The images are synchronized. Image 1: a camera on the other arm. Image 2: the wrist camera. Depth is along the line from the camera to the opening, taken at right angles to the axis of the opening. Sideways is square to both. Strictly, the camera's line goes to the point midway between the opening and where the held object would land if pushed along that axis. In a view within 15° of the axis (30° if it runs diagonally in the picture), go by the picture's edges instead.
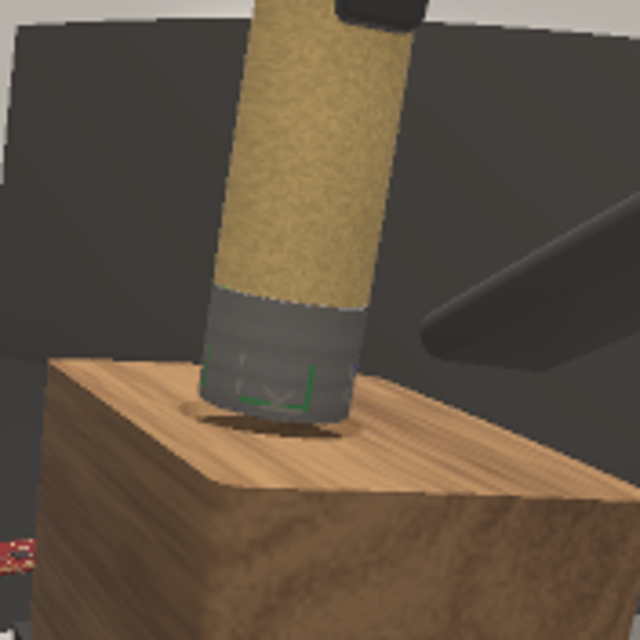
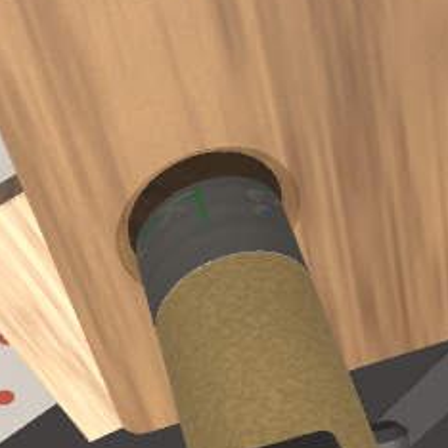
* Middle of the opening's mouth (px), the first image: (271,417)
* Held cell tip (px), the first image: (273,405)
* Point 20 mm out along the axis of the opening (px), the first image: (288,275)
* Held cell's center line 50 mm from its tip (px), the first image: (329,46)
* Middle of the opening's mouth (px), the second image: (206,226)
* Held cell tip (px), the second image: (208,236)
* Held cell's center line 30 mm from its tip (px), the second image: (258,387)
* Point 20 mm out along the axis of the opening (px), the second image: (234,317)
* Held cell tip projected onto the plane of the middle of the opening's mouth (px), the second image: (206,228)
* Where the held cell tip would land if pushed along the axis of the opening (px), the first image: (271,418)
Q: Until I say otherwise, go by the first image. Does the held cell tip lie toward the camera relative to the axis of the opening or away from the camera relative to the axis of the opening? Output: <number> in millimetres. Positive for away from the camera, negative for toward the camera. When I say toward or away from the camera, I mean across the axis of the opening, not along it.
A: -0.4
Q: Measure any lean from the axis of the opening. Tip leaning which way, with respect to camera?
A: Away from the camera.
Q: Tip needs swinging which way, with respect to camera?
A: Toward the camera.
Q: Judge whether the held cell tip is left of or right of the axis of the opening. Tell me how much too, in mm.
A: Right, 0.1 mm
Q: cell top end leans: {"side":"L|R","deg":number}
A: {"side":"R","deg":1.8}
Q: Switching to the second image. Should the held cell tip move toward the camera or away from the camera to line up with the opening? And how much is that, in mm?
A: Toward, 0.4 mm
